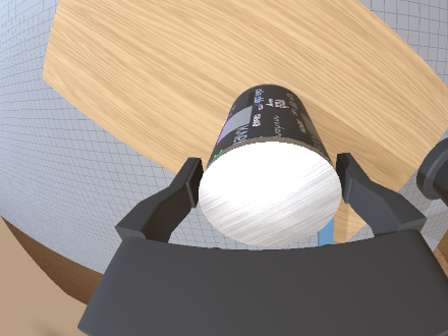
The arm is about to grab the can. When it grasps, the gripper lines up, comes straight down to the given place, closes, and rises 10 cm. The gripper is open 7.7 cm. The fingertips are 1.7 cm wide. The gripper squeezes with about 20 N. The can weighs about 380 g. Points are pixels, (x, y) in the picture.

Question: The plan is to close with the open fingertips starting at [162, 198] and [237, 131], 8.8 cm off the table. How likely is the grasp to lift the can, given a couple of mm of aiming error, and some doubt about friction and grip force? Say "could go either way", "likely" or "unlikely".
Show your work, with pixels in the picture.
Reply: Way in: a finger hits the can at [233, 148].
Answer: unlikely
